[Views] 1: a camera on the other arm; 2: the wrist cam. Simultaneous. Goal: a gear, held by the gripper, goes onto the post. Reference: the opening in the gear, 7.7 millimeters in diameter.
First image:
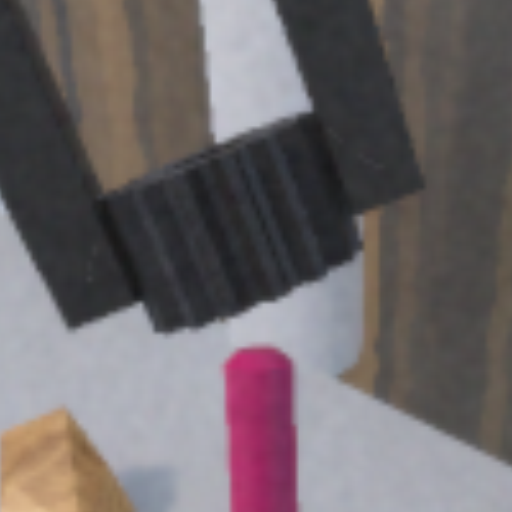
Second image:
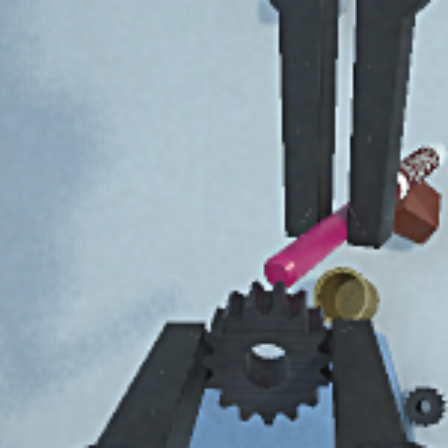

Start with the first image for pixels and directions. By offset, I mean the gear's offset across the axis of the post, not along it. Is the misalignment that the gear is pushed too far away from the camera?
Yes
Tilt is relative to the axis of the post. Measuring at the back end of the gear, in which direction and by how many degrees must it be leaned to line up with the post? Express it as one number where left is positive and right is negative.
-20°
